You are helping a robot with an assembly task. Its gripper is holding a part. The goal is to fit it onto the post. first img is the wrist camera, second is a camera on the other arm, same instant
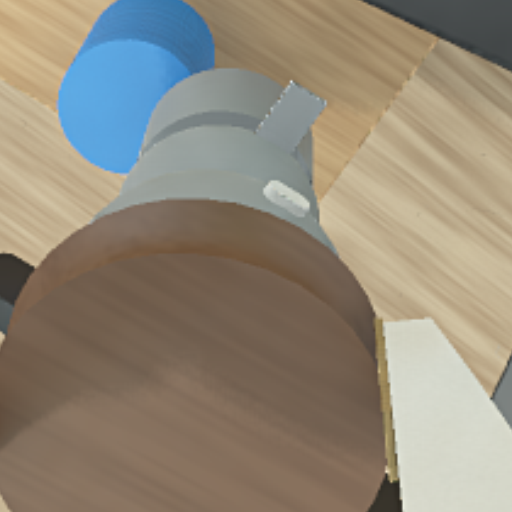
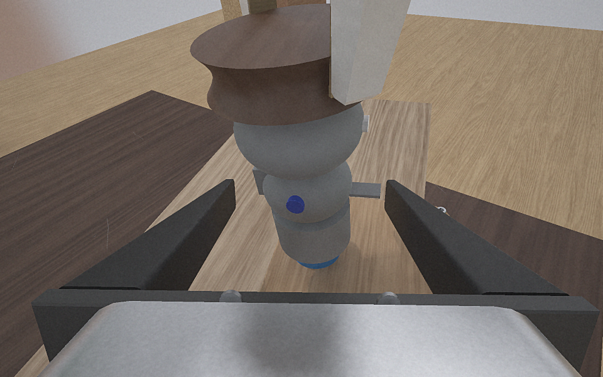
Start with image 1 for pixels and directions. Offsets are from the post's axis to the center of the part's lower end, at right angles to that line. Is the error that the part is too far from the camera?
Yes

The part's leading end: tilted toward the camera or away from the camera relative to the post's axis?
Toward

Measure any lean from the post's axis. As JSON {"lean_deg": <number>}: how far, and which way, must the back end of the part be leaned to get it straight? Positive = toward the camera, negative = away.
{"lean_deg": 3}

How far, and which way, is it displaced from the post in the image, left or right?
19.0 mm right
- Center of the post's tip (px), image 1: (129, 108)
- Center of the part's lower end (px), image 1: (229, 145)
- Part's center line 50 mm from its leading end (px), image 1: (207, 293)
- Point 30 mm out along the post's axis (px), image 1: (103, 174)
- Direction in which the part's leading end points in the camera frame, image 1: [0.00, -0.34, 0.94]
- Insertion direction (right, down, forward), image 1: [0.00, -0.28, 0.96]
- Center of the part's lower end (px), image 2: (314, 234)
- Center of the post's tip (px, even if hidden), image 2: (313, 204)
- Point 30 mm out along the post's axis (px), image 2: (310, 152)
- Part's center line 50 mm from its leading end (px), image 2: (300, 134)
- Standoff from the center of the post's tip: 1.0 mm
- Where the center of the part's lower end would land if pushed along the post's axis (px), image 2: (314, 235)
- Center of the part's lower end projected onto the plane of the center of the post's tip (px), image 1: (229, 143)
